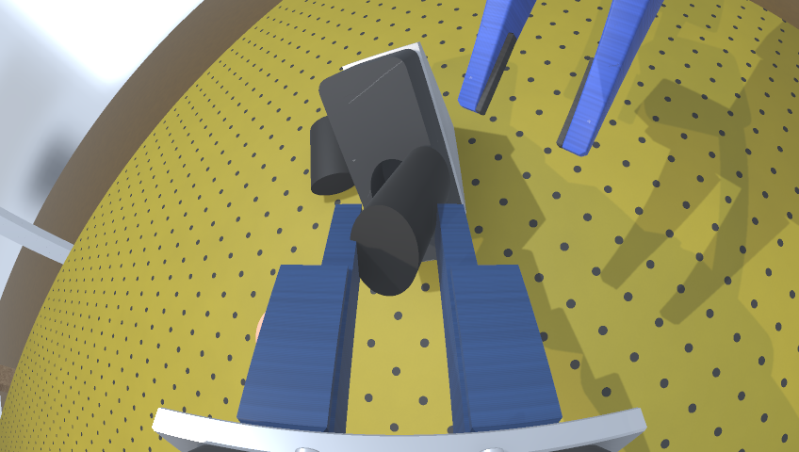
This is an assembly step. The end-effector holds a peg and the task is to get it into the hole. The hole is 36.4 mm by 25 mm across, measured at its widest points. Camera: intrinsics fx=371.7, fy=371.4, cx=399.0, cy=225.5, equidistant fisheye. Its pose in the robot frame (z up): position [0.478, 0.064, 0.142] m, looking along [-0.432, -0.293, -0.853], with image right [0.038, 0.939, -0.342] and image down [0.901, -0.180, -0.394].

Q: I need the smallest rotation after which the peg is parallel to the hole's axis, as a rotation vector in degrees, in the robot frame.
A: [-4, 3, 6]
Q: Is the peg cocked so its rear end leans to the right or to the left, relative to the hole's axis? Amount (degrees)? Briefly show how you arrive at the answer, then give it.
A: Tip at (424, 183)
50 mm back along its center line: (387, 247)
If it were straight, that would be at (407, 252)
The difference has a component of 20.6 px to the left
At about 3.26 px/mm, that's 20.6 / 3.26 = 6.3 mm
Its rear end leans asin(6.3 / 50) = 7° that way, so its tip points to the right
Answer: 7 degrees left
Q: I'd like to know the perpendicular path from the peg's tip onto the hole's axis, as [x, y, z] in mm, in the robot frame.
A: [2.7, -13.0, -3.9]
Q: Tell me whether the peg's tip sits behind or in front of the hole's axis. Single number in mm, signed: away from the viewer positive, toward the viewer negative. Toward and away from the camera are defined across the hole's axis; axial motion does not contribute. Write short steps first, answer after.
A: Tip at (424, 183), hole at (399, 196)
Gap along the axis ≈ 2.6 mm
Pushed straight in, it lands at (425, 181)
Its miss has a component of 22.4 px toward the viewer
Scale that way ≈ 2.05 px/mm
Offset = 22.4 / 2.05 = 10.9 mm
Answer: -10.9
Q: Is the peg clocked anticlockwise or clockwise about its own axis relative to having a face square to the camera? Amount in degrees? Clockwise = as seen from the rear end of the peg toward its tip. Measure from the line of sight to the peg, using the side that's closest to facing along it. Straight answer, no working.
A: 25 degrees anticlockwise
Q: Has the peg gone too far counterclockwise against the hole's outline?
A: No
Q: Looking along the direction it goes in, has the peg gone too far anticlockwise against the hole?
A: No
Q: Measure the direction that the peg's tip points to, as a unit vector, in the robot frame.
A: [-0.79, 0.12, -0.61]
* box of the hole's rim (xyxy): [370, 159, 429, 231]
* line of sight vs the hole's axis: 29 degrees
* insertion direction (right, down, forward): [0.16, -0.52, 0.84]
